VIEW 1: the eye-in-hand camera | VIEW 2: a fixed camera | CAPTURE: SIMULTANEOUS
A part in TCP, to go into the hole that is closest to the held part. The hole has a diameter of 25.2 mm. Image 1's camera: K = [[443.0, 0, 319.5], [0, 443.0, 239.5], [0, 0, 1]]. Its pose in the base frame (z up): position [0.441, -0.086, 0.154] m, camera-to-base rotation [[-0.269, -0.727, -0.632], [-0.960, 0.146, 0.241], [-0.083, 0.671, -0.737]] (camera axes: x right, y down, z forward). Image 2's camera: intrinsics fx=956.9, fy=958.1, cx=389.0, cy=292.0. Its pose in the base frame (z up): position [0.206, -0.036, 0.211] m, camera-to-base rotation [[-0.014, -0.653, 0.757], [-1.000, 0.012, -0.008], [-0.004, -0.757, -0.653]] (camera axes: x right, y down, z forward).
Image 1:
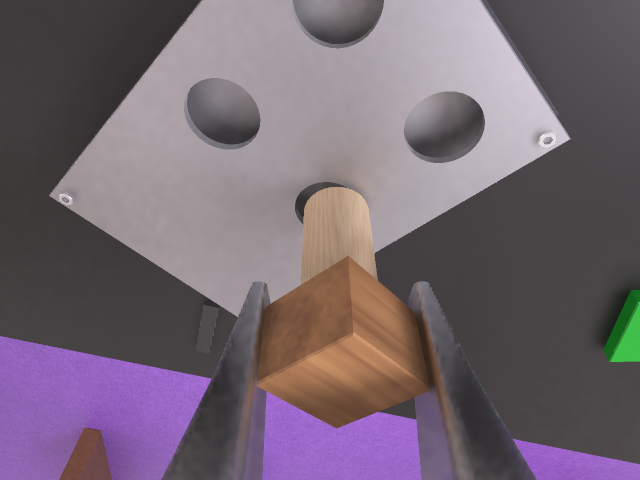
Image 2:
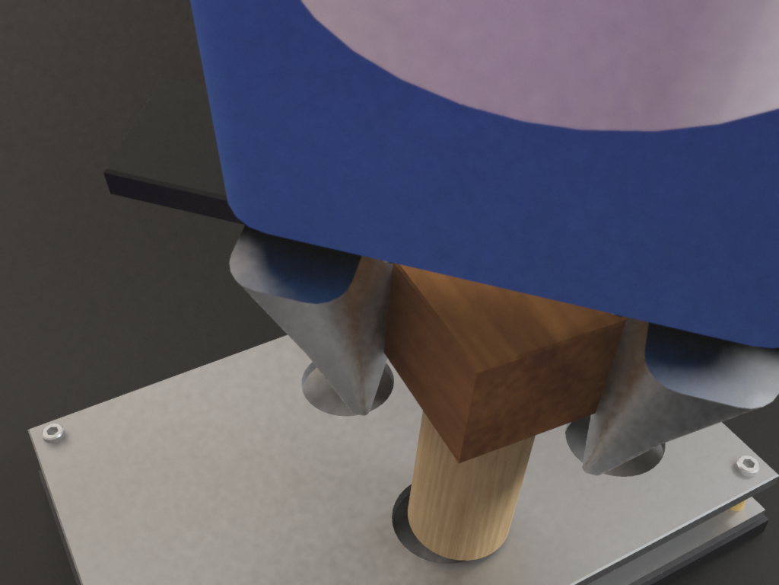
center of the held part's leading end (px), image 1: (336, 213)
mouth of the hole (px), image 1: (327, 209)
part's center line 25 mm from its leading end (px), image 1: (338, 260)
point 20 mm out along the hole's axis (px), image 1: (323, 245)
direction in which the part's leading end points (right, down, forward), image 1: [0.00, -0.67, 0.74]
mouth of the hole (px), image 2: (445, 517)
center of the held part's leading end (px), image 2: (459, 515)
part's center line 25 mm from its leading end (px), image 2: (473, 447)
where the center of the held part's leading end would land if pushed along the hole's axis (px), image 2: (458, 520)
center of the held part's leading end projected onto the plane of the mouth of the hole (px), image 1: (336, 210)
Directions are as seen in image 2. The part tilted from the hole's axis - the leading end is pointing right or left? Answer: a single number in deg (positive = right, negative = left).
-5
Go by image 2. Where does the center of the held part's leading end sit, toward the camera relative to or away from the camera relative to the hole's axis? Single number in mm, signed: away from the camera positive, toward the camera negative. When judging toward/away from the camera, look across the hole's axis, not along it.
-1
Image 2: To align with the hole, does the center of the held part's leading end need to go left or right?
left
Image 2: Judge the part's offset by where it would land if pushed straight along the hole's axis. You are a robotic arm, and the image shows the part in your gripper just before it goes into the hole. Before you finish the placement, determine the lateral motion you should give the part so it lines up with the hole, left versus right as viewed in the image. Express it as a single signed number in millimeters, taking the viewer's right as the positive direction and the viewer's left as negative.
-3 mm
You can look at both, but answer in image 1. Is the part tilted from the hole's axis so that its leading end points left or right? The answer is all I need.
left
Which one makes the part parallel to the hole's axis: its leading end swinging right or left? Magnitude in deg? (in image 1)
5 degrees right
